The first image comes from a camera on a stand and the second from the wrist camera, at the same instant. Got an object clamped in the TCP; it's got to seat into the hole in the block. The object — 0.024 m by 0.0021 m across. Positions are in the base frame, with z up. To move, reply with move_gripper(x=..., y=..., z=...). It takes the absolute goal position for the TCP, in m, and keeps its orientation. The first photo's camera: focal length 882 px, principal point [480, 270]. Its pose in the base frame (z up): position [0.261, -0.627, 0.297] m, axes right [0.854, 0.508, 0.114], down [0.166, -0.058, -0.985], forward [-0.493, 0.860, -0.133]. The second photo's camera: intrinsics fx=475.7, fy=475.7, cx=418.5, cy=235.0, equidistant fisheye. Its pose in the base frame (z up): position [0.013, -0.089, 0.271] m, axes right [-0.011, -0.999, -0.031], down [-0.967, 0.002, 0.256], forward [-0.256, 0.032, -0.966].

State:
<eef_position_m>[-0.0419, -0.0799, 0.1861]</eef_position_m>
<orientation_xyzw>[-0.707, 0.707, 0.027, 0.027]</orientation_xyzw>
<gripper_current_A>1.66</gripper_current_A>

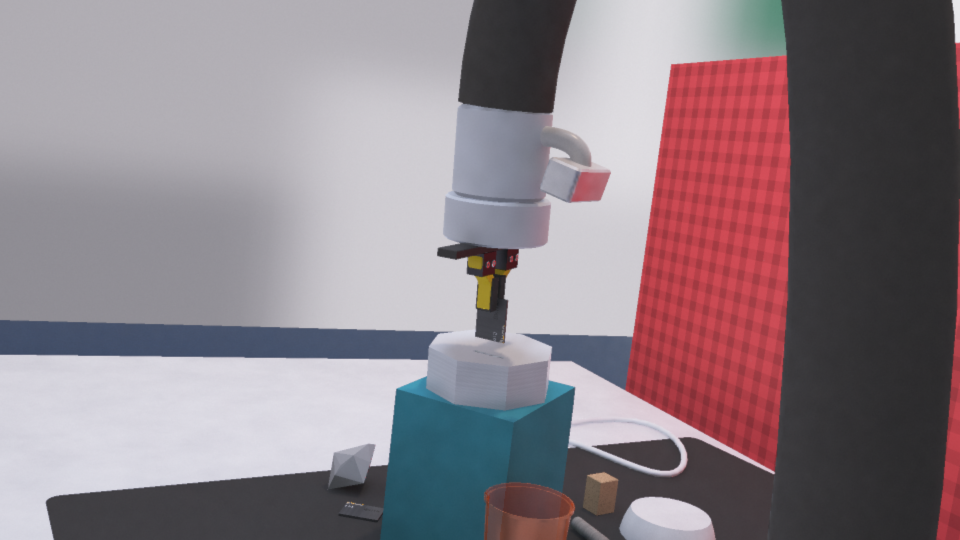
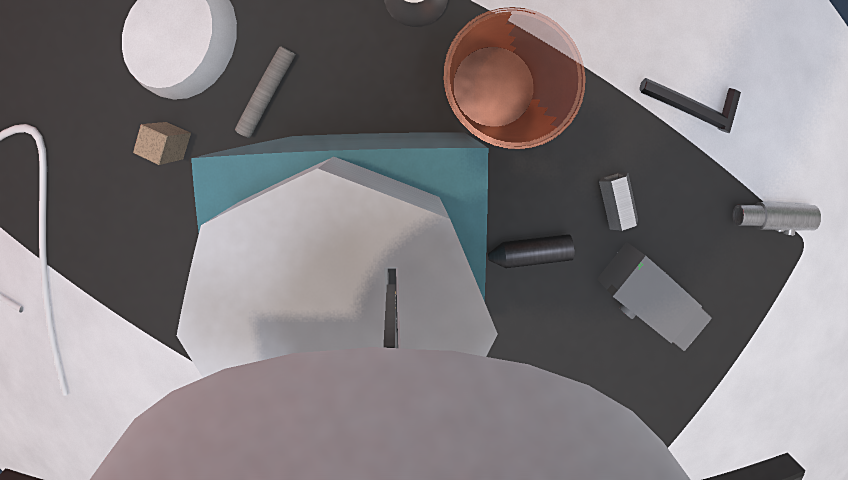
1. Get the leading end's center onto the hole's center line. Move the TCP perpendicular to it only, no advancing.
move_gripper(x=-0.0419, y=-0.0799, z=0.1861)
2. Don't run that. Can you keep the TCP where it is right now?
move_gripper(x=-0.0419, y=-0.0799, z=0.1861)
